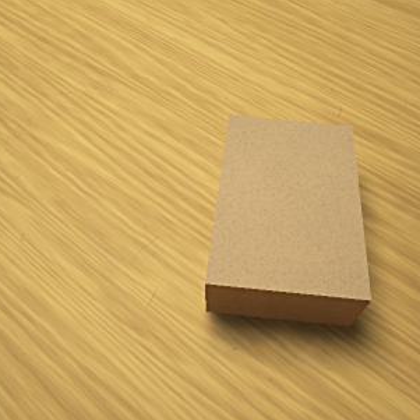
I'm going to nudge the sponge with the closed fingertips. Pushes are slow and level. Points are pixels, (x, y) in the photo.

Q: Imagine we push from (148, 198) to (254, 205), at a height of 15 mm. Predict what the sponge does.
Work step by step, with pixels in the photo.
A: In the photo, it goes mostly right.
The center of mass is at (284, 211).
The push's line passes through the center of mass.
Pushing right, through the center of mass, slides it with almost no turn.
Answer: It slides along with almost no turn.
